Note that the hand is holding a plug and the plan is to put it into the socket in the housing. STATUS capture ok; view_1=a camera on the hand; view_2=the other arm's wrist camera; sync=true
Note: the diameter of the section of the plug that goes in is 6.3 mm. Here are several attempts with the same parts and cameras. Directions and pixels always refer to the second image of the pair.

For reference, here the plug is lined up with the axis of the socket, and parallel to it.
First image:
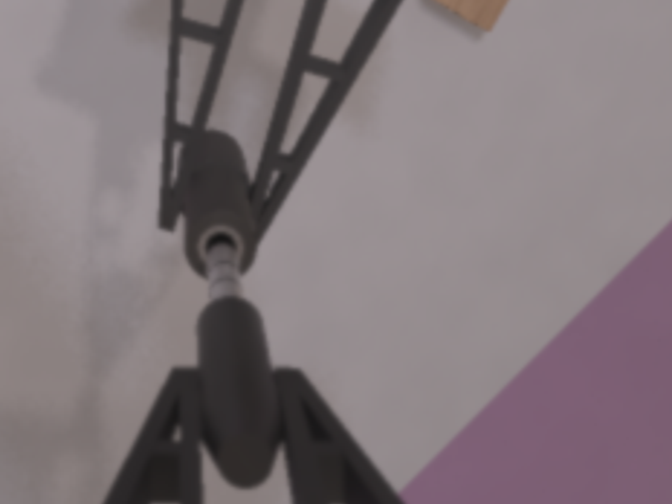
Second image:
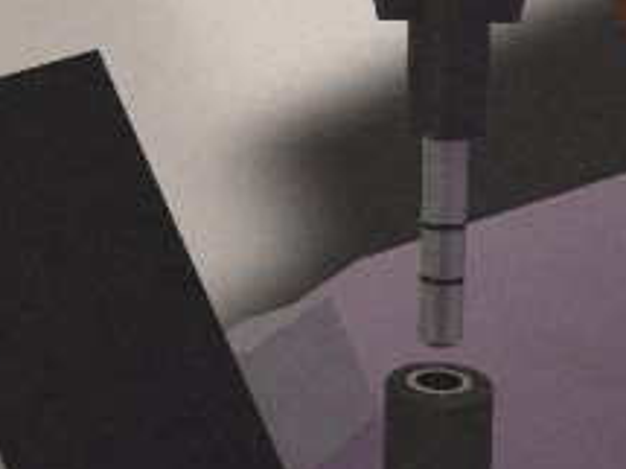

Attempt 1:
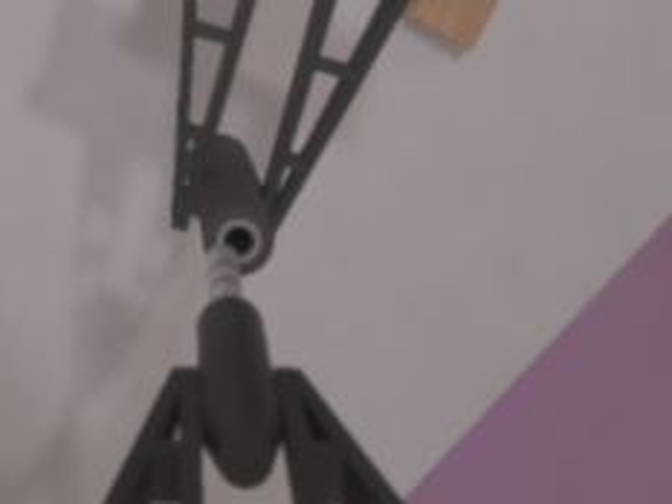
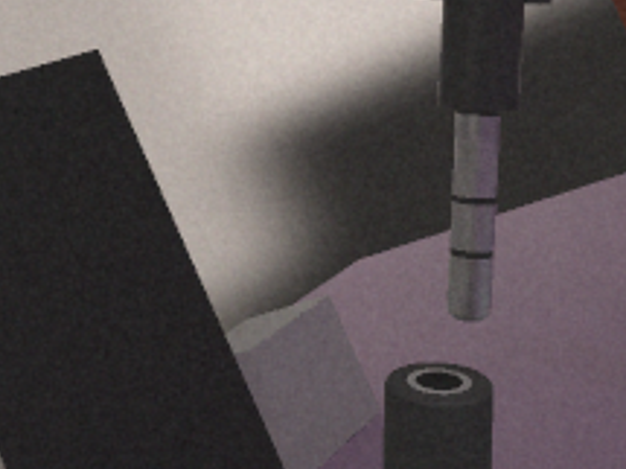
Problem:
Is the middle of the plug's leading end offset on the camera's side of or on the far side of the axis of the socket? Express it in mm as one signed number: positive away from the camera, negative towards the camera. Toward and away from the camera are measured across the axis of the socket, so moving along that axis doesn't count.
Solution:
+2
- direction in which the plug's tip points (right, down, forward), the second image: [-0.05, 1.00, -0.03]

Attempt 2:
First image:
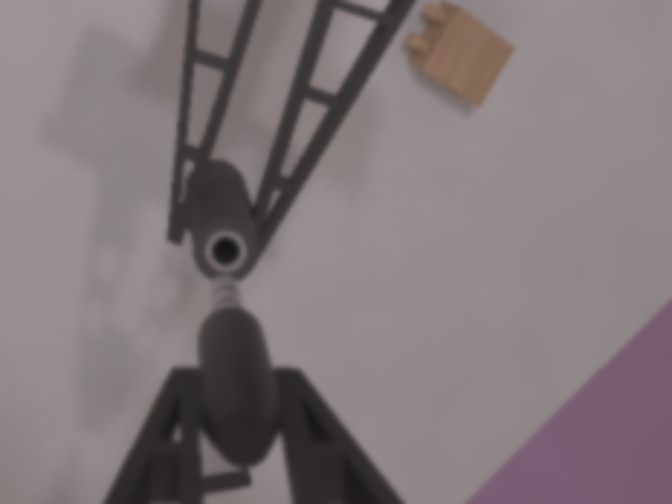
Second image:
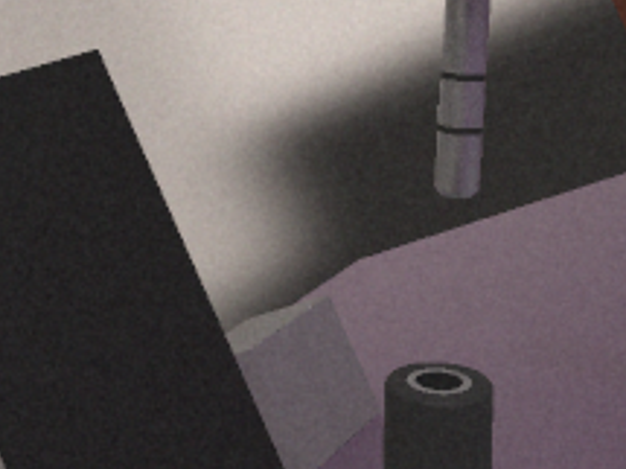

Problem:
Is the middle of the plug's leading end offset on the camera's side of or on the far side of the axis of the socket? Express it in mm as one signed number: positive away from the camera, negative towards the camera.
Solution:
0
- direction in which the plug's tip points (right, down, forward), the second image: [-0.05, 1.00, 0.06]

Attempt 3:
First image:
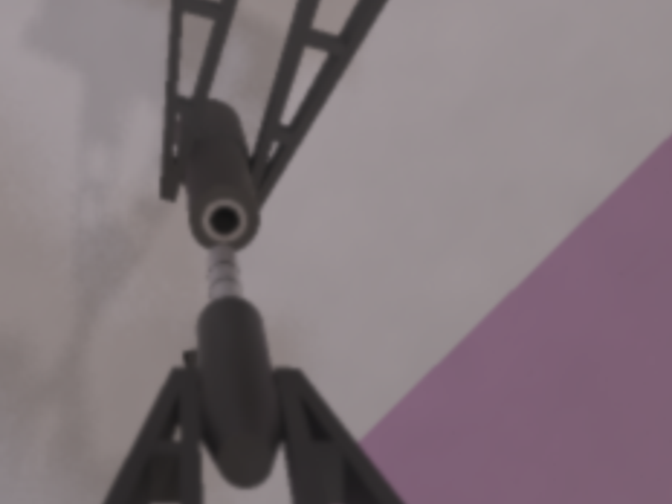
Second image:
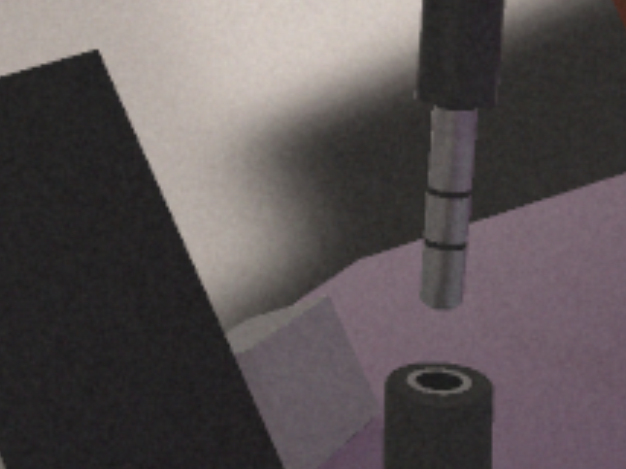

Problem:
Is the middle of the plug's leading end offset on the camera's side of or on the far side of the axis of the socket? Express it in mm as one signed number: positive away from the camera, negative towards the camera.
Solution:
+4
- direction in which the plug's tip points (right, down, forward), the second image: [-0.07, 1.00, 0.06]

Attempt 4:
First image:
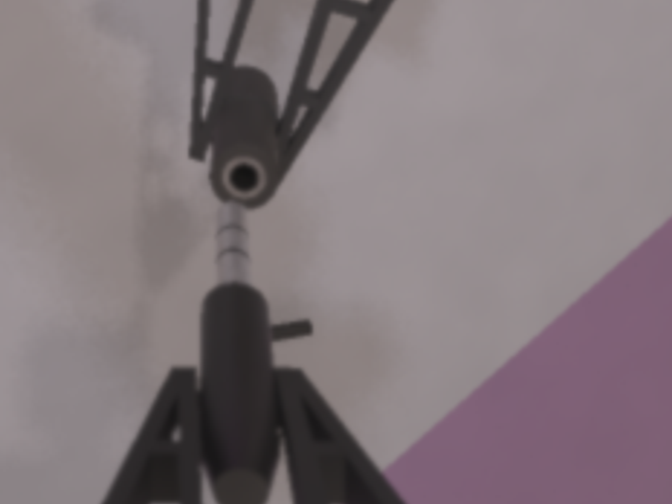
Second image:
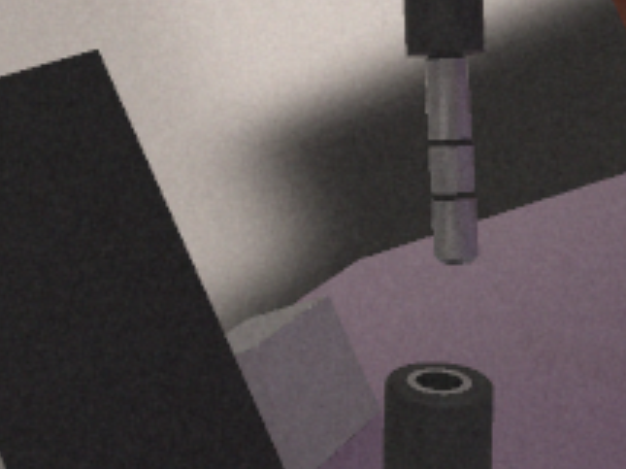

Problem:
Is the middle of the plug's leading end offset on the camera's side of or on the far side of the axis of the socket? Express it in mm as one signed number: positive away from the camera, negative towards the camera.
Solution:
+2
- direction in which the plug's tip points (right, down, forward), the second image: [0.04, 0.99, -0.12]

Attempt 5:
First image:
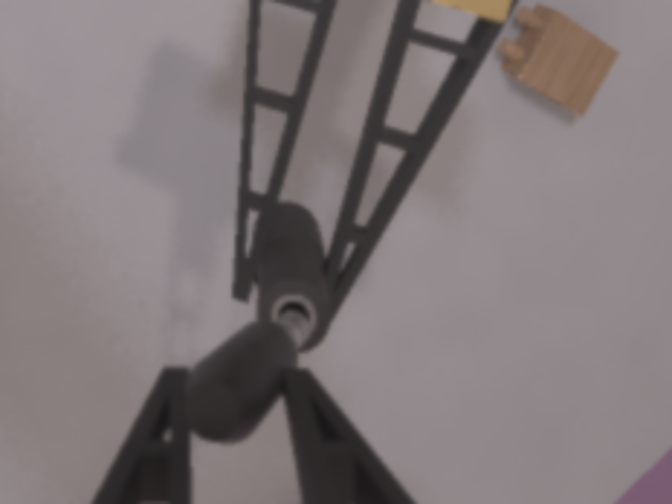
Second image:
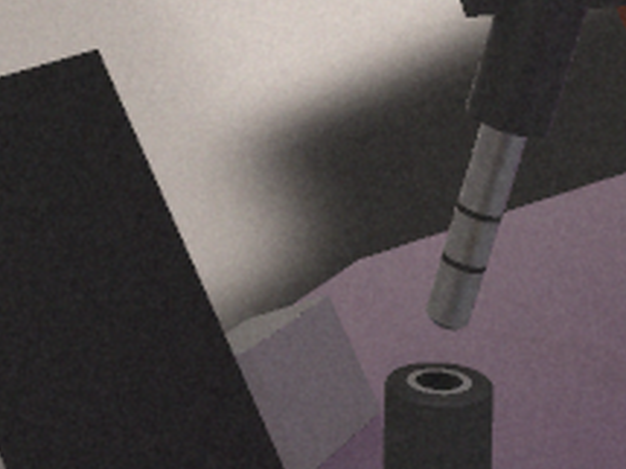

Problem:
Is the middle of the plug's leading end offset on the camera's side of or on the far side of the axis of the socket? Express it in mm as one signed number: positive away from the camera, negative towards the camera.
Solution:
-1
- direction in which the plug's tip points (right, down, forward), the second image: [-0.27, 0.95, 0.15]
